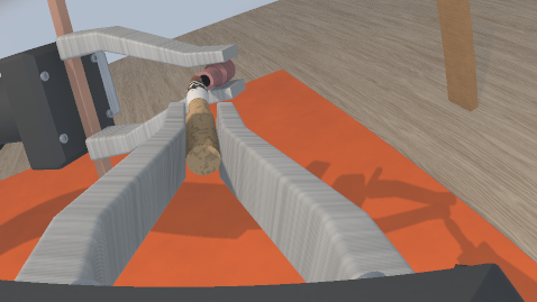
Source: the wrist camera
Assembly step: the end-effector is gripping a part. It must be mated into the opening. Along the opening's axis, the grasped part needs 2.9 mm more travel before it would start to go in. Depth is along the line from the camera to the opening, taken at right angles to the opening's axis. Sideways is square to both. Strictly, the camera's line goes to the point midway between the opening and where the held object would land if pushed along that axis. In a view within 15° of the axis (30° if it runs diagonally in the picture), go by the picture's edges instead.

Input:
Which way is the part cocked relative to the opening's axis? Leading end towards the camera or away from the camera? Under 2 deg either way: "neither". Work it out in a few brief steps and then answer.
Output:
Leading end at (196, 80)
50 mm back along its center line: (200, 131)
If it were straight, that would be at (130, 118)
The difference has a component of 43.9 px towards the camera
At about 2.55 px/mm, that's 43.9 / 2.55 = 17.2 mm
Its back end leans asin(17.2 / 50) = 20° that way, so its leading end points away from the camera
=> away
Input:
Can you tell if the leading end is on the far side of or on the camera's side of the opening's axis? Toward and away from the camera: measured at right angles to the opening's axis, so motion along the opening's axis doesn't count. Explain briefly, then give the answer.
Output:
Leading end at (196, 80), opening at (204, 81)
Gap along the axis ≈ 2.9 mm
Pushed straight in, it lands at (199, 79)
Its miss has a component of 3.5 px away from the camera
Scale that way ≈ 2.08 px/mm
Offset = 3.5 / 2.08 = 1.7 mm
=> far side
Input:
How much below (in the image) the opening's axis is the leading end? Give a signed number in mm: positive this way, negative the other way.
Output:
-1.9
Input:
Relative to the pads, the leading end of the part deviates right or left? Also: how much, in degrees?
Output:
0 deg
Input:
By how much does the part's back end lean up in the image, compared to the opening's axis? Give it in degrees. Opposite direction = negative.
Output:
-17
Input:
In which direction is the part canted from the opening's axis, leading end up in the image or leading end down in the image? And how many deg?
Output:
up, 17 deg
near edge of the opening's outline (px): (209, 78)
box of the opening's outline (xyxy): [198, 75, 210, 87]
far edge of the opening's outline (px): (199, 83)
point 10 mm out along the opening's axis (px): (194, 87)
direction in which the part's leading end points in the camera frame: [0.00, -0.44, 0.90]
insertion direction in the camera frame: [0.45, -0.35, 0.82]
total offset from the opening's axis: 2.5 mm
